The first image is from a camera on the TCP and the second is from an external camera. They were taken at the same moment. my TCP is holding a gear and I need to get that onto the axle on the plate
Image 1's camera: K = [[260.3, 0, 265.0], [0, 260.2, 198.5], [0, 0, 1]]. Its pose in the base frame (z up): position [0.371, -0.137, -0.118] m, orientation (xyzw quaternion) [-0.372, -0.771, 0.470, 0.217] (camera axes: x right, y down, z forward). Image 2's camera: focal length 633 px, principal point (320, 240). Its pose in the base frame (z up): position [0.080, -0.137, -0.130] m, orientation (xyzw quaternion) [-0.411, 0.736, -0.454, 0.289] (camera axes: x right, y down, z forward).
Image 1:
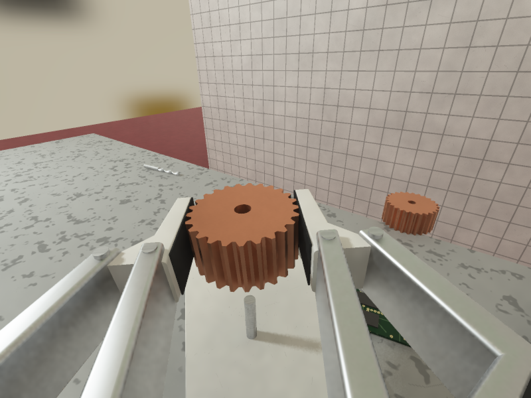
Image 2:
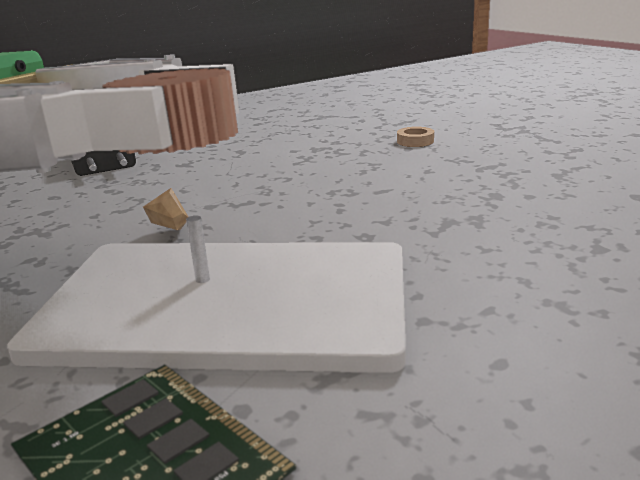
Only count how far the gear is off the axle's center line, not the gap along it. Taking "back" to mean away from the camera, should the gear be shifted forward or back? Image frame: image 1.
back

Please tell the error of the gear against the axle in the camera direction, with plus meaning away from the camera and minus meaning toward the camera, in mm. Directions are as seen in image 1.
-1.5 mm

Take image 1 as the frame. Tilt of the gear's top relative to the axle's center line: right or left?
Left

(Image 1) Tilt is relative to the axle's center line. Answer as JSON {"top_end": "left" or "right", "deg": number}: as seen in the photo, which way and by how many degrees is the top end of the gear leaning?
{"top_end": "left", "deg": 2}

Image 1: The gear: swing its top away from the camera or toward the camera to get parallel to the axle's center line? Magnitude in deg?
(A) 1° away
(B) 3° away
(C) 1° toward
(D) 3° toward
B

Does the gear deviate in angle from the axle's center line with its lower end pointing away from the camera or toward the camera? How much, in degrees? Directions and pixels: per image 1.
3° away

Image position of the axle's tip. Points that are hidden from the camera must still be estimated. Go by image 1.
(249, 299)

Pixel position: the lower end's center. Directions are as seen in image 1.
(247, 250)

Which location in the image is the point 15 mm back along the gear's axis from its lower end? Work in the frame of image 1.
(244, 223)

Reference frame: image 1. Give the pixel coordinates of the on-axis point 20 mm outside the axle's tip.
(247, 269)

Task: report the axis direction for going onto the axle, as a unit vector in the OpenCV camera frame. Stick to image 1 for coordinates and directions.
[0.01, 0.89, 0.46]

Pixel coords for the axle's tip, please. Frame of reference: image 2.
(193, 218)

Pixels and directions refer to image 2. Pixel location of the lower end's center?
(177, 138)

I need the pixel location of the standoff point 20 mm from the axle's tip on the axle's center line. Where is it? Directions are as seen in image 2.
(186, 169)

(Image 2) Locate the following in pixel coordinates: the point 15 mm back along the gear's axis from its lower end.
(170, 97)

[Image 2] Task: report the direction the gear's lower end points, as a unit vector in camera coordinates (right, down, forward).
[0.08, 0.92, 0.37]

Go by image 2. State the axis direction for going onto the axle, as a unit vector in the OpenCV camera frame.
[0.05, 0.91, 0.42]

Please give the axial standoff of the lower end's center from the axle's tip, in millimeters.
32.2

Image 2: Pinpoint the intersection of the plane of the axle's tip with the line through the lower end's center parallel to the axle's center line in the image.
(189, 218)

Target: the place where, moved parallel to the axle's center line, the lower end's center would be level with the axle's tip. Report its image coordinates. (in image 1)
(250, 301)
